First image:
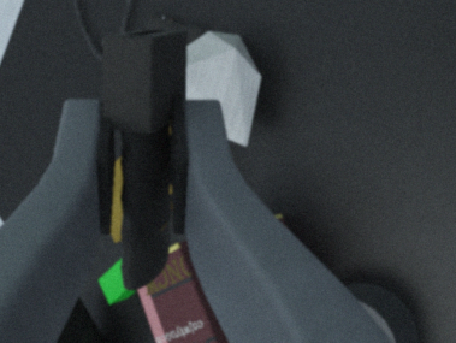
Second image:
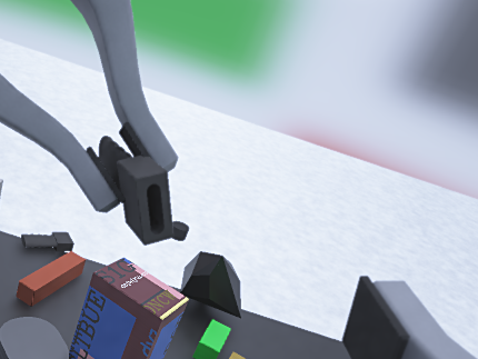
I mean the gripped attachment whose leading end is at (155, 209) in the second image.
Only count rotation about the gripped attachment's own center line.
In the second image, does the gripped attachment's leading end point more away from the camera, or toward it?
toward

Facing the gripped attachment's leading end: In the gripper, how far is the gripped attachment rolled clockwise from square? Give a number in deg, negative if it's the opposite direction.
21

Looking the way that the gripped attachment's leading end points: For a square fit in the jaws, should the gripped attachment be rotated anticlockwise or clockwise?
clockwise

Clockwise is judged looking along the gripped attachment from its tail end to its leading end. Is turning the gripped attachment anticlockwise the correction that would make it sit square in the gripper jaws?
no

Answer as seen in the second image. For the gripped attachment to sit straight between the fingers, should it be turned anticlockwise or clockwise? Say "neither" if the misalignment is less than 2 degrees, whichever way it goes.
anticlockwise
